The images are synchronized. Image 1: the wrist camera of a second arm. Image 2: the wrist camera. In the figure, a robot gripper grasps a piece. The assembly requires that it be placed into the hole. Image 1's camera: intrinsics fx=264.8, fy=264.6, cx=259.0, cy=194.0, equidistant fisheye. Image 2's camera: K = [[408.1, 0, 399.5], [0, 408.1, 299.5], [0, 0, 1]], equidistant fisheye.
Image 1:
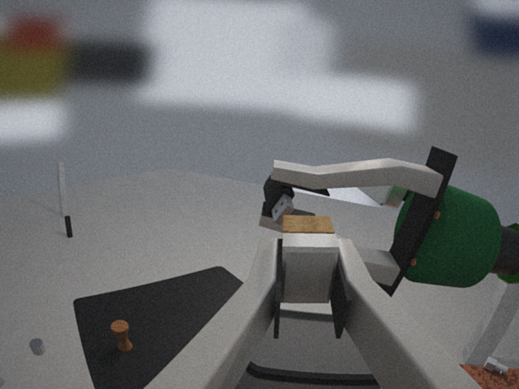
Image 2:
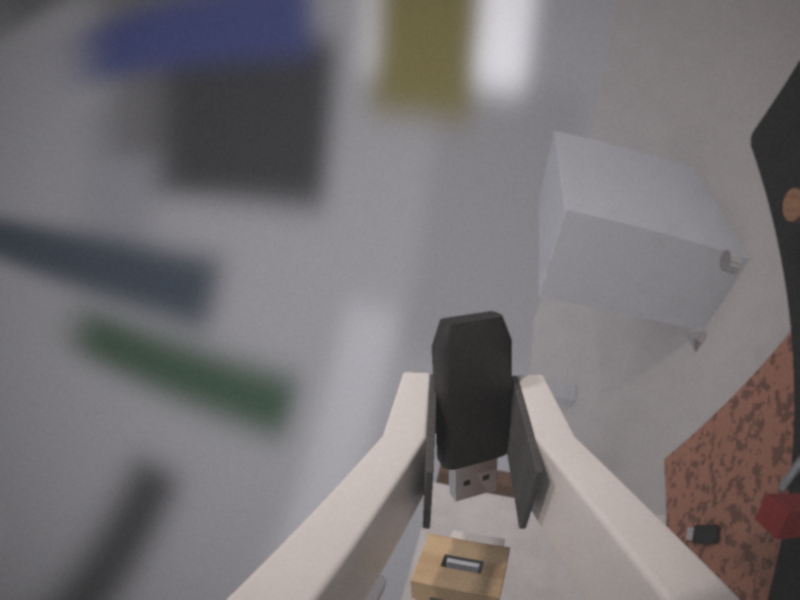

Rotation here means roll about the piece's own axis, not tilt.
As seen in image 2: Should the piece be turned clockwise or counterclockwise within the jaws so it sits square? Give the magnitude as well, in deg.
20 degrees clockwise

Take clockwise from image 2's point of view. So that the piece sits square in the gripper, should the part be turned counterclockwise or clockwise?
clockwise

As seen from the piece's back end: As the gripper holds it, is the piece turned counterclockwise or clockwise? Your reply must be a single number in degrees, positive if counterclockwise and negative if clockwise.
20
